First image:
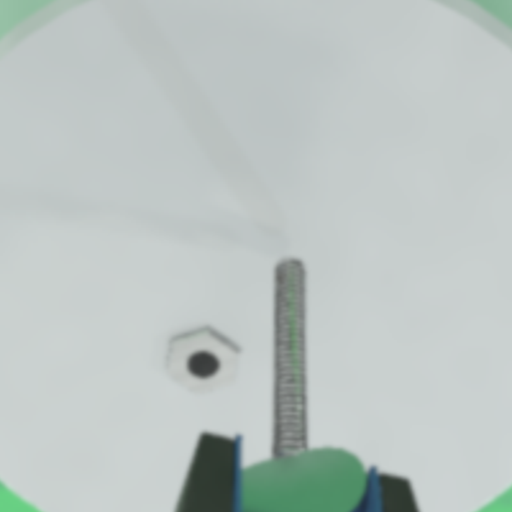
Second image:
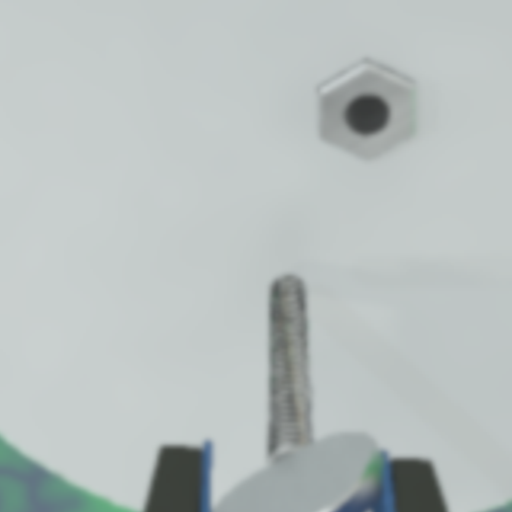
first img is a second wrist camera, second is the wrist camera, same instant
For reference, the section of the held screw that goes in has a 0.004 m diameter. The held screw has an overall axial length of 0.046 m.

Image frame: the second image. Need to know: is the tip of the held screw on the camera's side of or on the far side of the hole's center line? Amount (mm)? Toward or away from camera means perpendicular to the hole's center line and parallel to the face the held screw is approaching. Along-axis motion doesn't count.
17.4 mm to the far side
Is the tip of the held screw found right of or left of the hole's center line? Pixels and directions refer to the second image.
Left
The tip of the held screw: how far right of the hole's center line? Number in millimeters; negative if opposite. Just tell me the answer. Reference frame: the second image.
-8.9
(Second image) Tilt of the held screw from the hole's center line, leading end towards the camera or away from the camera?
Away
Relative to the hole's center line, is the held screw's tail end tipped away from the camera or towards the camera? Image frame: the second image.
Towards
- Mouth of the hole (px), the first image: (203, 364)
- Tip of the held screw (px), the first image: (290, 268)
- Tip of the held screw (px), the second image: (287, 290)
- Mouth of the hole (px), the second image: (367, 114)
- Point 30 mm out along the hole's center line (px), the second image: (386, 280)
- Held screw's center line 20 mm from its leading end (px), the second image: (289, 385)
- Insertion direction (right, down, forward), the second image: [0.06, -0.58, 0.81]
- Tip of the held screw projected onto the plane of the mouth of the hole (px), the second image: (287, 276)
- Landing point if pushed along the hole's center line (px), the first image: (289, 257)
